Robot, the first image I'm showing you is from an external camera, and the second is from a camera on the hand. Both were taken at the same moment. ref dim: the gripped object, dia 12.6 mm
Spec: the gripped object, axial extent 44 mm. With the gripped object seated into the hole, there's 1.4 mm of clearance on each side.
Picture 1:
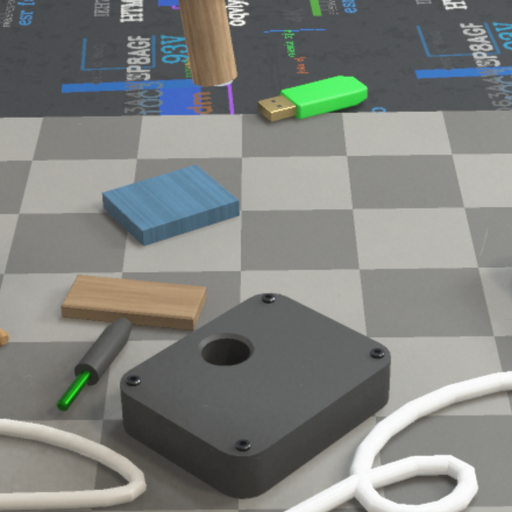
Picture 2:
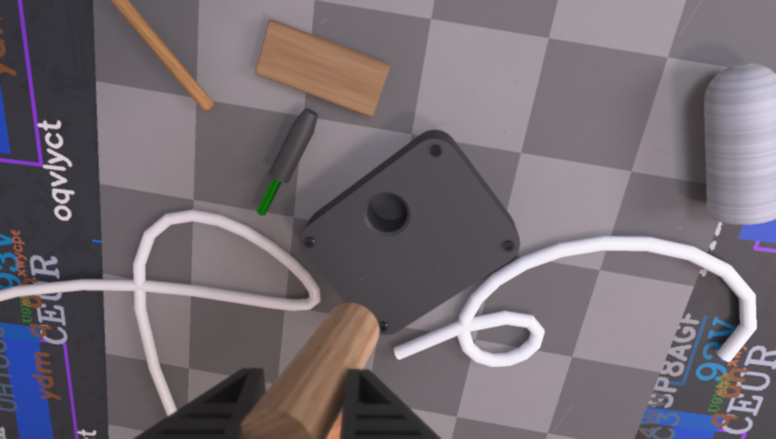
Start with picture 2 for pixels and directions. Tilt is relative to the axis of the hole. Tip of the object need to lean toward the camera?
Yes

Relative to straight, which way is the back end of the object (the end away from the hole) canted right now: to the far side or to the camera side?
Camera side

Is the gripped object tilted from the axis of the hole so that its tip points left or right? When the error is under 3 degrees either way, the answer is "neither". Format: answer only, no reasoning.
right

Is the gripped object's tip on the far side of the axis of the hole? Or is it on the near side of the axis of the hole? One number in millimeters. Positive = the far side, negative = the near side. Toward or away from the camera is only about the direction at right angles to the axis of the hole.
-5.5

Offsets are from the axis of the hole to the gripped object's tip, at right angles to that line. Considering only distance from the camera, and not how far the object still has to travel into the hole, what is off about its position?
It is too close to the camera
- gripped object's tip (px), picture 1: (215, 78)
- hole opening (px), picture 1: (225, 349)
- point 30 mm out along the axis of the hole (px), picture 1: (223, 268)
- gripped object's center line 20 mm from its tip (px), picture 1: (202, 9)
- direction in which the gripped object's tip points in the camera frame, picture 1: [0.16, 0.87, 0.46]
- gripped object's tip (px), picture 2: (352, 329)
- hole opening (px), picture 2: (386, 214)
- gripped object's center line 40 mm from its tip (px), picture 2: (285, 431)
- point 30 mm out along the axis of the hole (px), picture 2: (378, 246)
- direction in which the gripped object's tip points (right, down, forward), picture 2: [0.20, -0.22, 0.95]
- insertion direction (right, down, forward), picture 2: [0.09, -0.35, 0.93]
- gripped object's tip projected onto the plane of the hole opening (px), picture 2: (386, 200)
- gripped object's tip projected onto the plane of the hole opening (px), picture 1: (223, 338)
